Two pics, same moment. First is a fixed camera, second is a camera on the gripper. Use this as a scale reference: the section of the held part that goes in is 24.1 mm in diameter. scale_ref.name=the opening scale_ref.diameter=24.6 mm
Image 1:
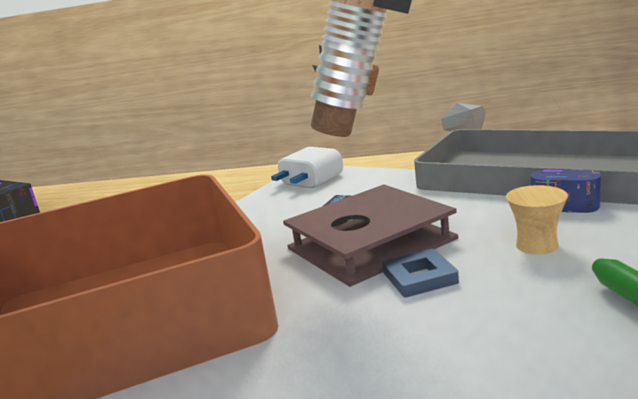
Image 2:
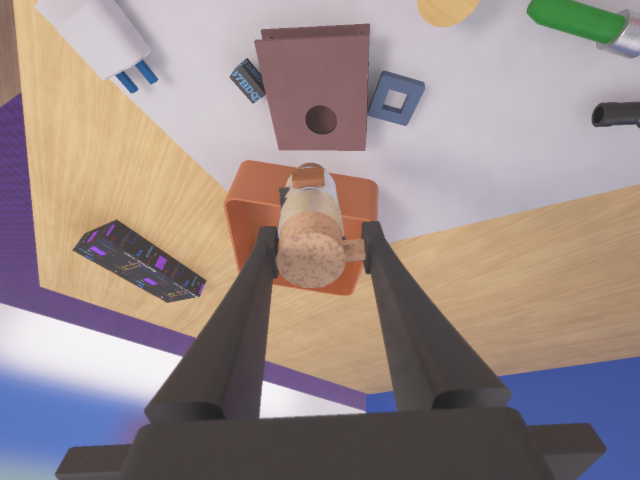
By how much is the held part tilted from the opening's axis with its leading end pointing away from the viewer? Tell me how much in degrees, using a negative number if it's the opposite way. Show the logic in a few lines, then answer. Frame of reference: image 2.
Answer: Leading end at [310, 179]
50 mm back along its center line: [310, 217]
If it were straight, that would be at [297, 238]
The difference has a component of 19.1 px toward the viewer
At about 1.13 px/mm, that's 19.1 / 1.13 = 16.9 mm
Its back end leans asin(16.9 / 50) = 20° that way, so its leading end points away from the viewer
Answer: 20
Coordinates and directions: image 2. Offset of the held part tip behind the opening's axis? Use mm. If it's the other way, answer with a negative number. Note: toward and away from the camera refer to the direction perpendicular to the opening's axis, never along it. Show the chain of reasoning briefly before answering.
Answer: Image 2: leading end at [310, 179], opening at [321, 120]
Image 1: leading end at [330, 130], opening at [350, 222]
Let g be the gap along the axis, d the offset away from image 2's camera, and s the offset to the right in image 2
s ≈ 1.8 mm
In image 2 it looks 36.9 mm out along the axis: 0.54 g + 0.84 d - 0.01 s = 36.9
In image 1 it looks 54.5 mm out along the axis: 0.92 g - 0.1 d - 0.37 s = 54.5
Solving: g = 60.5 mm, d = 5.0 mm
Answer: 5.0
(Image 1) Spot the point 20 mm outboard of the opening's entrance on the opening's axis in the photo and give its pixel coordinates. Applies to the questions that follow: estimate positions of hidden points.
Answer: [346, 192]
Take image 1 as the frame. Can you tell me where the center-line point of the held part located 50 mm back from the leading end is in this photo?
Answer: [350, 44]
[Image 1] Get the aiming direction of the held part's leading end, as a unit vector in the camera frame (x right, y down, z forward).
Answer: [-0.21, 0.92, 0.33]
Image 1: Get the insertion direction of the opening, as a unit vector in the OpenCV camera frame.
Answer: [0.14, 0.93, 0.34]
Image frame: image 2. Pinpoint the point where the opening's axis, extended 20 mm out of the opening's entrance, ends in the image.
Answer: [317, 136]
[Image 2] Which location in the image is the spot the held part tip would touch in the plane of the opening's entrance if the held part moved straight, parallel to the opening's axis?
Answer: [322, 126]
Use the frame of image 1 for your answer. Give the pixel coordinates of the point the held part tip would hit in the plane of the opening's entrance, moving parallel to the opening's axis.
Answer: [343, 225]
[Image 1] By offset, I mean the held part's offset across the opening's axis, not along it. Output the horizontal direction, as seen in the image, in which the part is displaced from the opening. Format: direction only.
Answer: left
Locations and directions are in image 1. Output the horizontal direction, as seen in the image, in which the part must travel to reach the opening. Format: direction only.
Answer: right
